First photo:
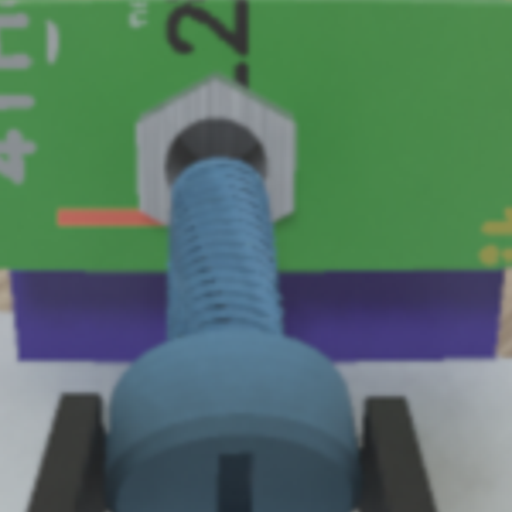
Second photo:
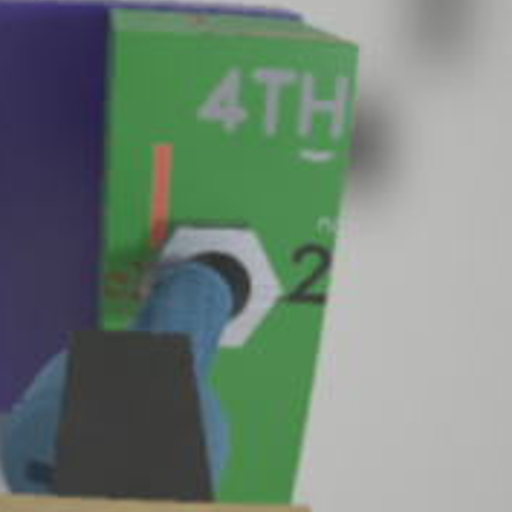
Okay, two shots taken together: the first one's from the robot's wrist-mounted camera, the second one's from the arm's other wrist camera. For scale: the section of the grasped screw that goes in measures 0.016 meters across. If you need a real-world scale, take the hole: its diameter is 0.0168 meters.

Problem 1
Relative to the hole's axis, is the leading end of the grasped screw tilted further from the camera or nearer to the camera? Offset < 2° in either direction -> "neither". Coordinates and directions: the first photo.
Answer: Nearer
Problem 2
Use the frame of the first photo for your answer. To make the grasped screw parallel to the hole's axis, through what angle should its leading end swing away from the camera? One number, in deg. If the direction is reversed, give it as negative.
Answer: 18
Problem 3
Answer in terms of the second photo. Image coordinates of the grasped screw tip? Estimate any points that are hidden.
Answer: [193, 298]
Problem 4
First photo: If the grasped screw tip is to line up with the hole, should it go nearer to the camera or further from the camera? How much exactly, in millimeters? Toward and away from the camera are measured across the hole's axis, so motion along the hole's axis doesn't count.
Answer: 3.8 mm nearer
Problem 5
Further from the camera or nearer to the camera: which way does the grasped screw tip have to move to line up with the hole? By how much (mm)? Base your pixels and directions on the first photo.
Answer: 3.8 mm nearer
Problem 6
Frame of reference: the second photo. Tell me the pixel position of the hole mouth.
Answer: [210, 289]
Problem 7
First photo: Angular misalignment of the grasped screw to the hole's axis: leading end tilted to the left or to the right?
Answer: Left
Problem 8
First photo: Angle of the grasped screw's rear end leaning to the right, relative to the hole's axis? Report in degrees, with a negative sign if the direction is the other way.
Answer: 4
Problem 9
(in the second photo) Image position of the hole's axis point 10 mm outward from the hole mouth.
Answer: [217, 311]
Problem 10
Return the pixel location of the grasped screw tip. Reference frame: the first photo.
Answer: [219, 196]
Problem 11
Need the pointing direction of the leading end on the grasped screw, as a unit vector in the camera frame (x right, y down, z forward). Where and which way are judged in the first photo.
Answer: [-0.05, -0.61, 0.79]
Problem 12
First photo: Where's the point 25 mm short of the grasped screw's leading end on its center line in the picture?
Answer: [224, 304]
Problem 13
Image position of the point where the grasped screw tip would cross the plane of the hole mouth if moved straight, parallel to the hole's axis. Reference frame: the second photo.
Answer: [191, 291]
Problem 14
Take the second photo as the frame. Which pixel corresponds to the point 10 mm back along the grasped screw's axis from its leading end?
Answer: [181, 321]
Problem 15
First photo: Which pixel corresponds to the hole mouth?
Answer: [216, 167]
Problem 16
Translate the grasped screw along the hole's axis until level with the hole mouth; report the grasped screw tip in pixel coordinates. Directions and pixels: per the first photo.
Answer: [219, 190]
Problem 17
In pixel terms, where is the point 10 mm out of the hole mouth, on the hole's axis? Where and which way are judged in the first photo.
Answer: [214, 186]
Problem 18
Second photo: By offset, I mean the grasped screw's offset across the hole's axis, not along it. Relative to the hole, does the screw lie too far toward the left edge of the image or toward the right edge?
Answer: It lies too far toward the left edge.
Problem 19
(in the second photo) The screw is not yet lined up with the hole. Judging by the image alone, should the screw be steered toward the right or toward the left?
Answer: Toward the right
